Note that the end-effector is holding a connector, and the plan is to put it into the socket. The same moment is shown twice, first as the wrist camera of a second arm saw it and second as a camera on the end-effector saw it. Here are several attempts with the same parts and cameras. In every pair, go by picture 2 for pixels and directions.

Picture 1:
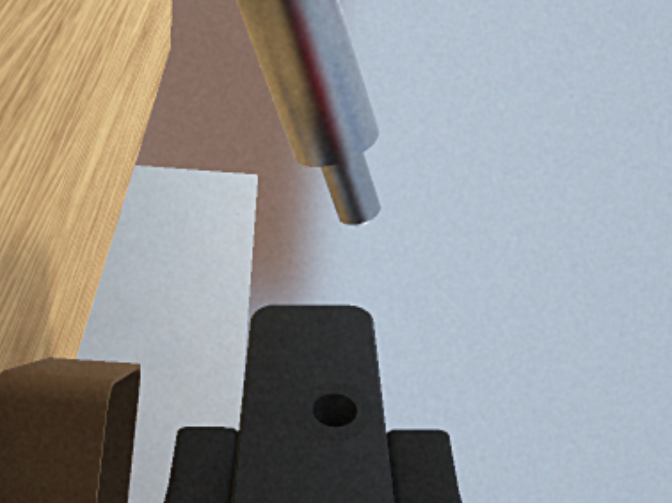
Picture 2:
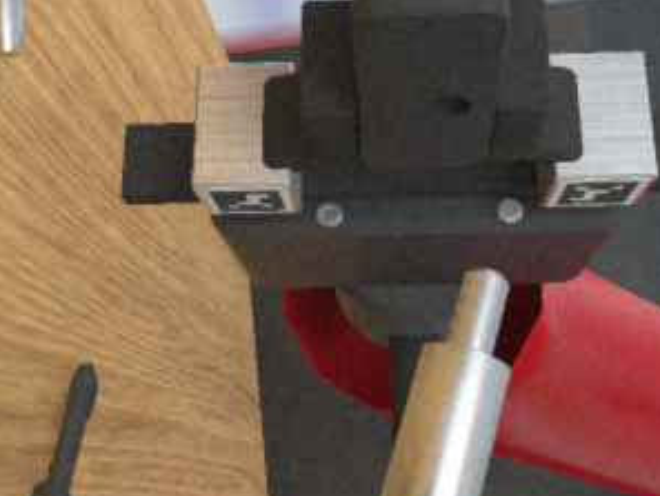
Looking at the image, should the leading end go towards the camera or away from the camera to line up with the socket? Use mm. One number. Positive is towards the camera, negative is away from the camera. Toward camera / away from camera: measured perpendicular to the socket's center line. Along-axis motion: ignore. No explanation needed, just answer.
-5.4
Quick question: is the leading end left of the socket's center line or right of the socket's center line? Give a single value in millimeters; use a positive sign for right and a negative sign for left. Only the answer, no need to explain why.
3.7
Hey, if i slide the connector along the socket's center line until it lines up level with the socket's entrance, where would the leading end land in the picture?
(474, 85)

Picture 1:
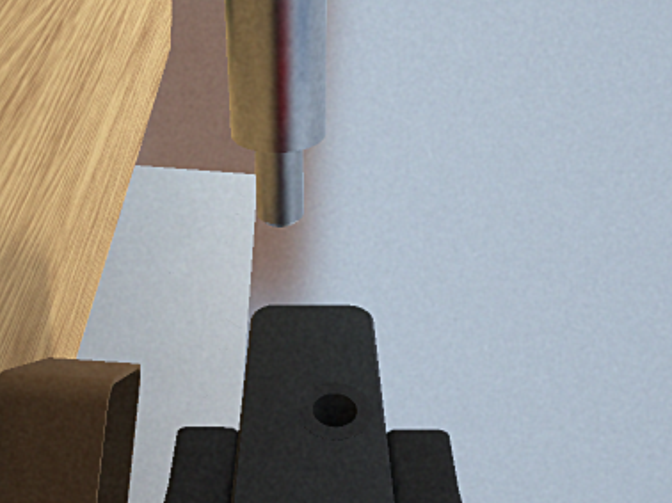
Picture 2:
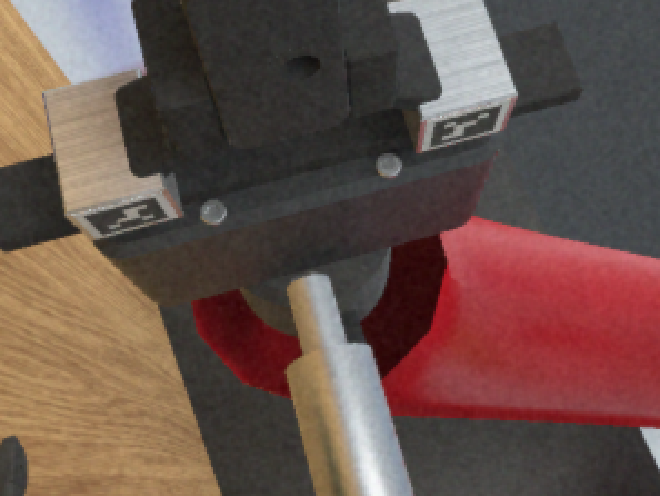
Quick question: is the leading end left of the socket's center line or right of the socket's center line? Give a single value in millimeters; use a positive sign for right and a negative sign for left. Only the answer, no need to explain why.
-6.7
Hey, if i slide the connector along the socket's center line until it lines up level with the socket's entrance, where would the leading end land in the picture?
(253, 80)
